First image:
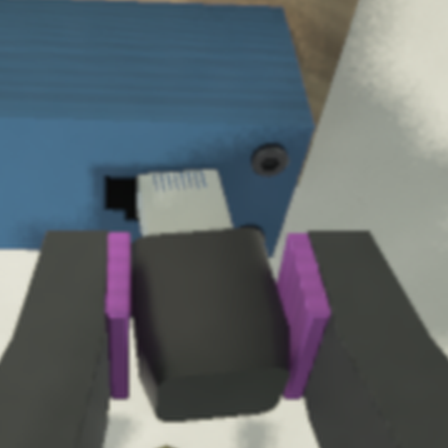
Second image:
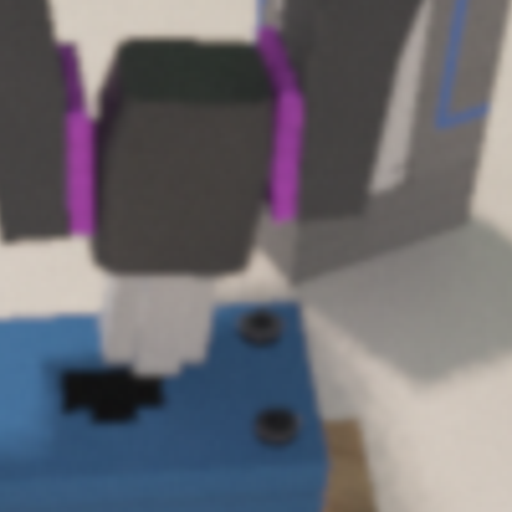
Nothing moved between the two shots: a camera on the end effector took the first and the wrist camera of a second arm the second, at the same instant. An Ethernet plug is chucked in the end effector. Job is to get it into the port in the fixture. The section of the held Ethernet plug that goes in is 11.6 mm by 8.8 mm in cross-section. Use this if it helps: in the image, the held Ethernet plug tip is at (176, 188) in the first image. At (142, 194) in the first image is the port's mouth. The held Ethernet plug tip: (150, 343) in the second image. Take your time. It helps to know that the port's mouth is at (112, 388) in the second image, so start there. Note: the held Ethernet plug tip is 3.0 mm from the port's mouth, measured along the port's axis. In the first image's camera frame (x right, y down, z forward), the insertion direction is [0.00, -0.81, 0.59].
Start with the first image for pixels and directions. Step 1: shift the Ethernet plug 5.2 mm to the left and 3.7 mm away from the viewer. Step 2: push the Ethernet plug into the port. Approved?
No. Tilt the Ethernet plug's back end 6 degrees to the left, pivoting on its tip. Roll it 2 degrees clockwise, as seen from its back end. Then make that move, and push it straight in.
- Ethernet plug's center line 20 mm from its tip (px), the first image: (197, 290)
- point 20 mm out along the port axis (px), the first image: (143, 292)
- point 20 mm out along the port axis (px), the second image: (110, 253)
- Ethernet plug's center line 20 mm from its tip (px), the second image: (172, 203)
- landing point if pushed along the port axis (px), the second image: (150, 362)
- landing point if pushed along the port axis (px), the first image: (175, 175)
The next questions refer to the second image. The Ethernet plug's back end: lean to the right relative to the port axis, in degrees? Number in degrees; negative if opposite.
6
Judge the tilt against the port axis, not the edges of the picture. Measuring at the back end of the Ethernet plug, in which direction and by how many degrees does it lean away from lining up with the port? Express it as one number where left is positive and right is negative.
-6°
